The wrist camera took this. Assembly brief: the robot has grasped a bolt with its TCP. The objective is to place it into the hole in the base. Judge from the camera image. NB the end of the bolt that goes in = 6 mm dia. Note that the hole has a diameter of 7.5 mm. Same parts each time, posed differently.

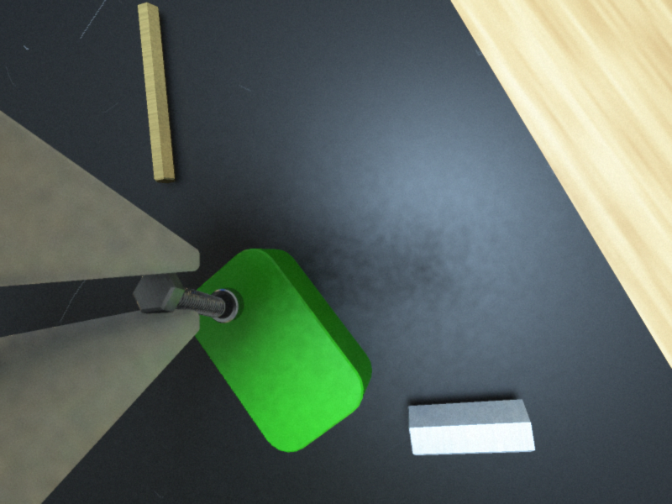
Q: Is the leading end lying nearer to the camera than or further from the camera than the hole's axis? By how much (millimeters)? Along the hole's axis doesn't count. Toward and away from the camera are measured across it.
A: 0.3 mm further
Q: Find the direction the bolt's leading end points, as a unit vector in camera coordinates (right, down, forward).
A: [0.21, 0.28, 0.94]
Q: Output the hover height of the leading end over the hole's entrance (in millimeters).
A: 2.4

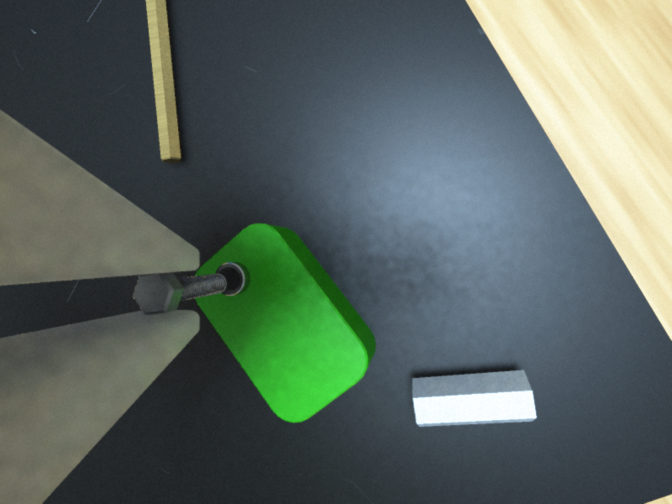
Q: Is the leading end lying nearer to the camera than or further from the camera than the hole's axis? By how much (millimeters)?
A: 1.4 mm further
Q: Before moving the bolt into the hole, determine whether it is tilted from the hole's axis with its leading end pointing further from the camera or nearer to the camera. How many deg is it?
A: 0°
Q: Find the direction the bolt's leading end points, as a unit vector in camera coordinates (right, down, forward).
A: [0.21, 0.00, 0.98]
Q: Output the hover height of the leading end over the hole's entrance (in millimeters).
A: 3.9

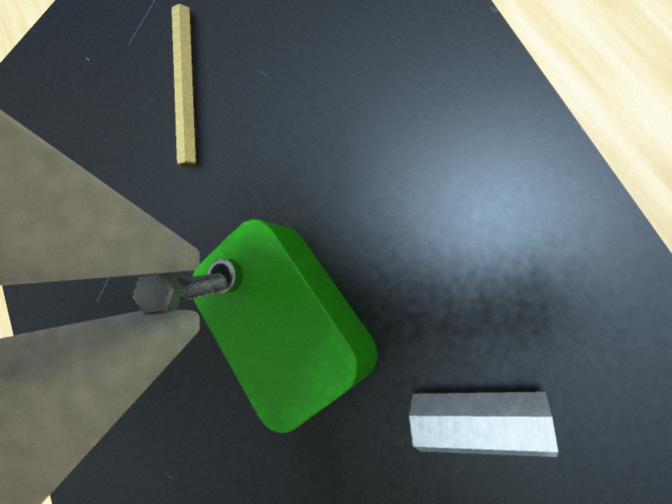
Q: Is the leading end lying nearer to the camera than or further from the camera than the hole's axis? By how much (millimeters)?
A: 0.1 mm nearer
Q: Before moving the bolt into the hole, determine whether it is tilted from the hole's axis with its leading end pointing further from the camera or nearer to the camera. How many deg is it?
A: 10° further
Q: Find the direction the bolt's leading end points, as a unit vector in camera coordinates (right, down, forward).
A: [0.21, 0.00, 0.98]
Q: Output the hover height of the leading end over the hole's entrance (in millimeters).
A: 0.9

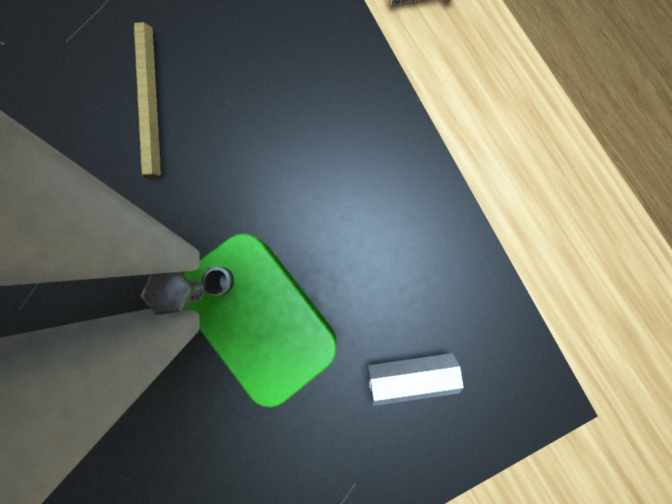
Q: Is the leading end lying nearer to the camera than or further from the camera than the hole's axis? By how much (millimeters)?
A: 0.1 mm further
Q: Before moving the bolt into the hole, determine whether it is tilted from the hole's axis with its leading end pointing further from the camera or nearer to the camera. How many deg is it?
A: 8° further
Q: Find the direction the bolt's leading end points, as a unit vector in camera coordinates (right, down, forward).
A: [-0.15, 0.09, 0.98]
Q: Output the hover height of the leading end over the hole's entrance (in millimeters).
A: 19.0

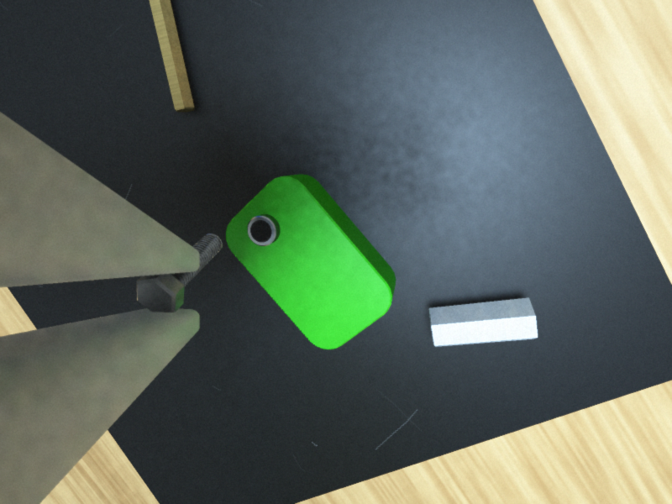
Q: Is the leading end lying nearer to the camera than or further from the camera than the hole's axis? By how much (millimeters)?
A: 6.6 mm further
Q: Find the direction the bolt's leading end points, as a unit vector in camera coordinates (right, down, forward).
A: [0.18, -0.48, 0.86]
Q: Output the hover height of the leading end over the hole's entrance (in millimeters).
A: 17.3

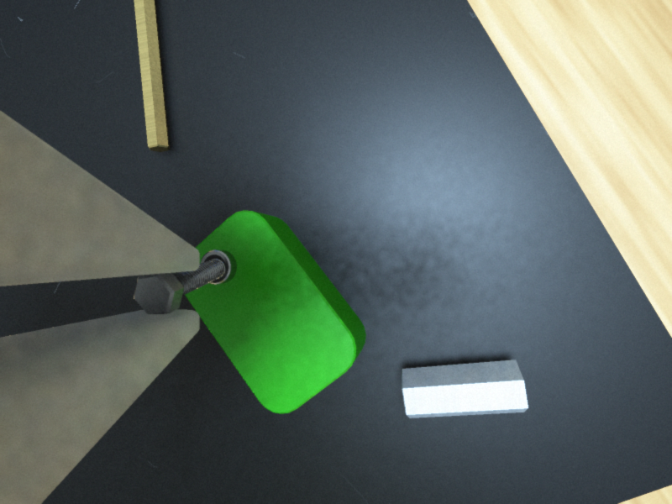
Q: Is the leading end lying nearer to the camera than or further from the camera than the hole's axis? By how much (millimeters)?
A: 1.4 mm nearer
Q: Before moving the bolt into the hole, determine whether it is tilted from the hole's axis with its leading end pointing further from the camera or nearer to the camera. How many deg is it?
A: 0°
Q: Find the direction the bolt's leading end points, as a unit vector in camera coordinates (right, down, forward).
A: [0.20, -0.18, 0.96]
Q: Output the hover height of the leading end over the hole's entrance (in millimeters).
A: 1.0

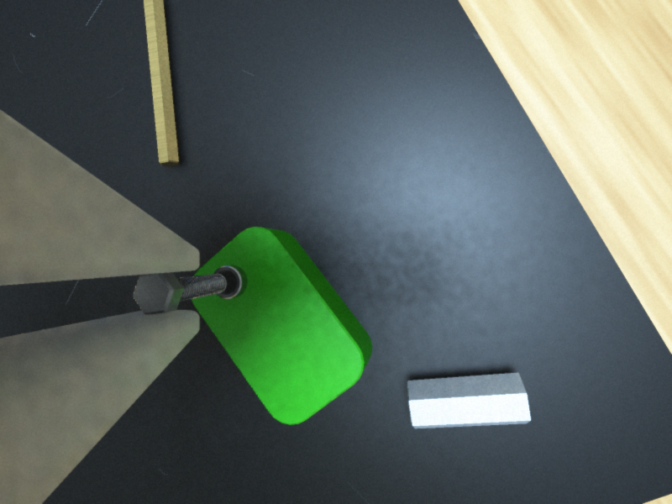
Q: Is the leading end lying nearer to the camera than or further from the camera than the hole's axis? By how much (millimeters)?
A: 0.0 mm
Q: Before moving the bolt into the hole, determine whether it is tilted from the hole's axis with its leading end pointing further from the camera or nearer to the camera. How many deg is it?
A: 0°
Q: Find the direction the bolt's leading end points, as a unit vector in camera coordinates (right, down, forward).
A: [0.21, 0.00, 0.98]
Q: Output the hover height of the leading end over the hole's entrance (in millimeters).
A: 4.5
